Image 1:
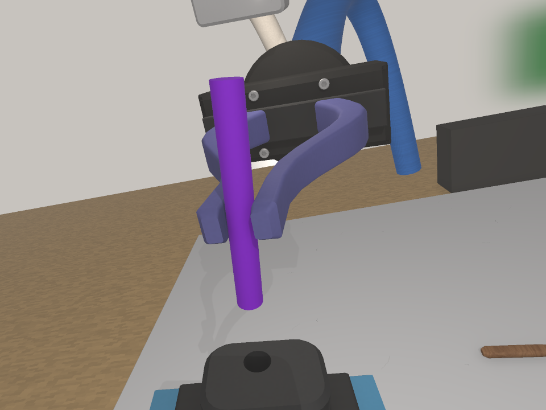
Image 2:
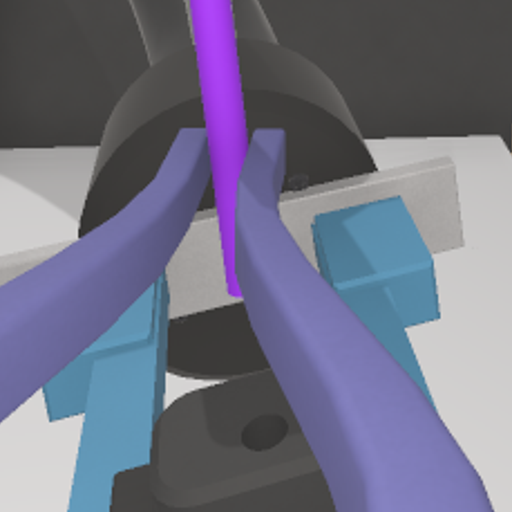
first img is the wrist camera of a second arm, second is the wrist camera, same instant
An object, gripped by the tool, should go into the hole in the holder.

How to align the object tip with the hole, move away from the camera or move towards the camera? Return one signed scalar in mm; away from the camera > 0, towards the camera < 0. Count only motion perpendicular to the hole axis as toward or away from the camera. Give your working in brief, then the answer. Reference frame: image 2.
Image 2: leading end at x=246, y=286, hole at x=264, y=431
Image 1: leading end at x=250, y=301, hole at x=257, y=361
Let g be the gap along the axis, d the offset away from image 2's camera, and s the offset to the right in image 2
s ≈ 0.9 mm
In image 2 it looks 19.7 mm out along the axis: 0.76 g + 0.65 d = 19.7
In image 1 it looks 12.4 mm out along the axis: 0.7 g - 0.71 d - 0.01 s = 12.4
Solving: g = 22.2 mm, d = 4.4 mm
So: -4.4
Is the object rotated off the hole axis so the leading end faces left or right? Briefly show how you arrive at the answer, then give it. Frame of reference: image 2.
Leading end at x=246, y=286
30 mm back along its center line: x=222, y=100
If it were straight, that would be at x=216, y=105
The difference has a component of 7.4 px right
At about 6.95 px/mm, that's 7.4 / 6.95 = 1.1 mm
Its tail end leans asin(1.1 / 30) = 2° that way, so its leading end points left
So: Left
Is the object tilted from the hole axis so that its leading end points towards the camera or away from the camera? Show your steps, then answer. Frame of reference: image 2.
Leading end at x=246, y=286
30 mm back along its center line: x=222, y=100
If it were straight, that would be at x=216, y=105
The difference has a component of 4.8 px away from the camera
At about 2.59 px/mm, that's 4.8 / 2.59 = 1.9 mm
Its tail end leans asin(1.9 / 30) = 4° that way, so its leading end points towards the camera
So: Towards
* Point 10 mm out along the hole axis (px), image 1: x=255, y=330
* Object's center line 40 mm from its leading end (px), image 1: x=231, y=122
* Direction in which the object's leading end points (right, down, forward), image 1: [0.06, 0.90, 0.42]
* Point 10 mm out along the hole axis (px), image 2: x=255, y=375
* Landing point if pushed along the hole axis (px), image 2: x=267, y=409
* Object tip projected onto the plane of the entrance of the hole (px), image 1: x=254, y=375
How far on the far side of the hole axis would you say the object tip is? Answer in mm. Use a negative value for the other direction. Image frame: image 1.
-4.5
